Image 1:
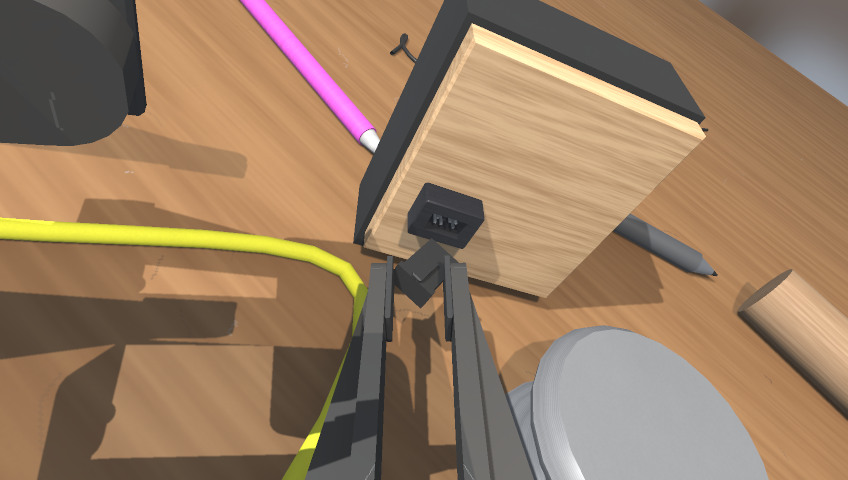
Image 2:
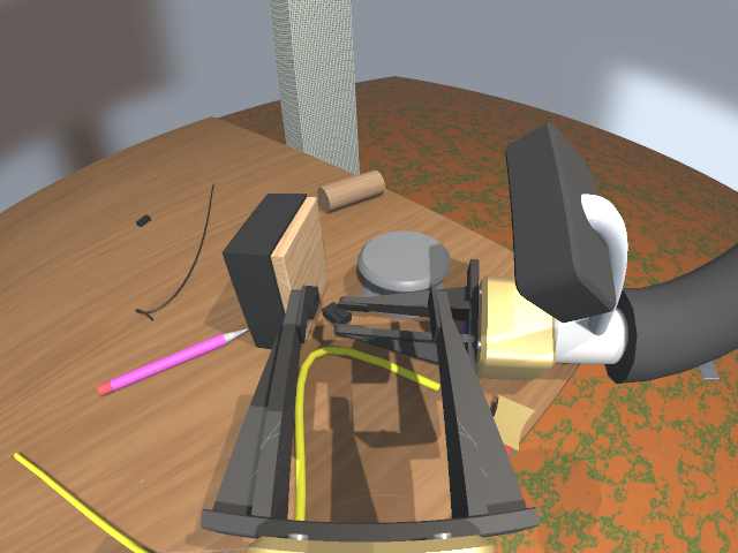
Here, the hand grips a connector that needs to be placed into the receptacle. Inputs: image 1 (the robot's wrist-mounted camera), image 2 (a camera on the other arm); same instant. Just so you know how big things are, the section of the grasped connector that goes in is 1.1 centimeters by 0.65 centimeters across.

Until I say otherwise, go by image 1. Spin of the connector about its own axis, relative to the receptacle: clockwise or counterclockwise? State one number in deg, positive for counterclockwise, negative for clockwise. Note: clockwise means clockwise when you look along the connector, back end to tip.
-2.9

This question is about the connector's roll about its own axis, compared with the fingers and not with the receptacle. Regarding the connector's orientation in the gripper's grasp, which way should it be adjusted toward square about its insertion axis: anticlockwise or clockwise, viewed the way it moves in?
Anticlockwise

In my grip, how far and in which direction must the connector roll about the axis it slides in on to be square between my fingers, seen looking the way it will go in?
30.7° counterclockwise

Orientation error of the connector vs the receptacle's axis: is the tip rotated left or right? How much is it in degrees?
Right, 30.3°

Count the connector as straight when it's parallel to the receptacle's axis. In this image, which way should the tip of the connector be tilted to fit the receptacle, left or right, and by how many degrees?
Left, 30.3 degrees

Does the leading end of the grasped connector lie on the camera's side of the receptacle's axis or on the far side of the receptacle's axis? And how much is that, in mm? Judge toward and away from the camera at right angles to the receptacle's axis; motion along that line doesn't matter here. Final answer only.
Far side, 4.5 mm

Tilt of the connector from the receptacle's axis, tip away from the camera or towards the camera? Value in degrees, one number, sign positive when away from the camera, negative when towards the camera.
17.9

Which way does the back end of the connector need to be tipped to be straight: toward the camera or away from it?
The back end needs to be tipped away from the camera.
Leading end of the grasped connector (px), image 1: [441, 256]
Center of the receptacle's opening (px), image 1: [445, 226]
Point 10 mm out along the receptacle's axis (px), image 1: [446, 251]
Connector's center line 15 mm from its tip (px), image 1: [414, 281]
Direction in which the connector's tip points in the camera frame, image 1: [0.51, -0.45, 0.73]
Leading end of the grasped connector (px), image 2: [327, 308]
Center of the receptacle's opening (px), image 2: [315, 303]
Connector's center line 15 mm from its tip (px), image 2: [342, 319]
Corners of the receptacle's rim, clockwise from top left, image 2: [317, 293], [318, 301], [314, 312], [312, 305]
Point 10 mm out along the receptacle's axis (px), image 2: [329, 304]
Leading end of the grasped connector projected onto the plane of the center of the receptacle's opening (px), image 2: [316, 307]
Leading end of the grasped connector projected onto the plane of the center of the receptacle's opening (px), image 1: [440, 237]

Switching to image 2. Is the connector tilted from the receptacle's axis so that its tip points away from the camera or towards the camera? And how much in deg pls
Away, 26.1°
